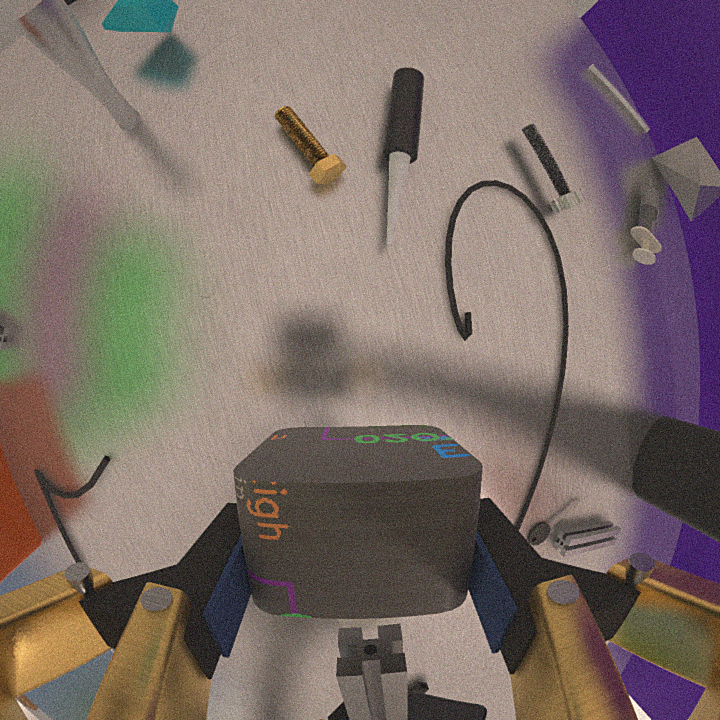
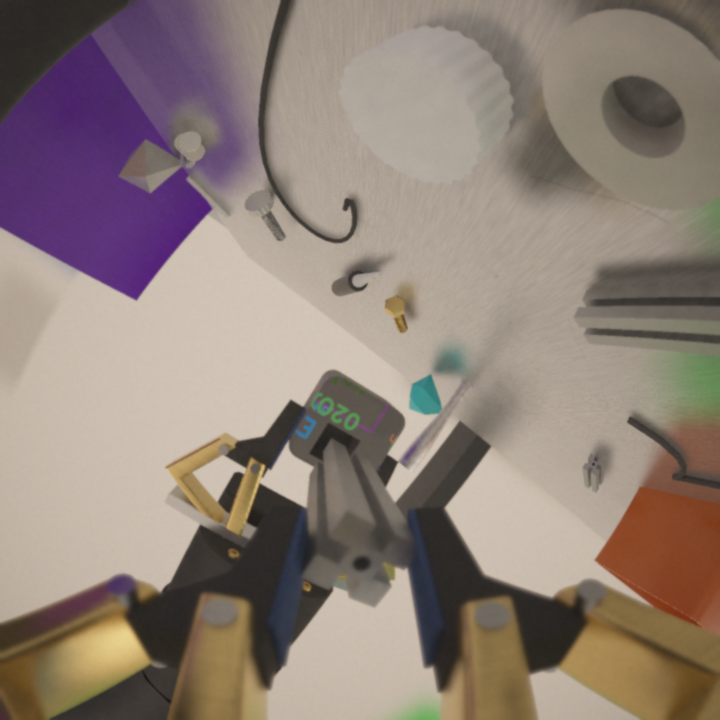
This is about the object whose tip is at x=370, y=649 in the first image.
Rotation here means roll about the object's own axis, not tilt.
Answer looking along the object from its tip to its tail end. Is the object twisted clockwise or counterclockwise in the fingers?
Counterclockwise
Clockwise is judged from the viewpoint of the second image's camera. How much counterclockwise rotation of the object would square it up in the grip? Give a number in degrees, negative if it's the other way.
31
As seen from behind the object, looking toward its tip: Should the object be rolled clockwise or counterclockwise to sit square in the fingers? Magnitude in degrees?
Counterclockwise, 31°
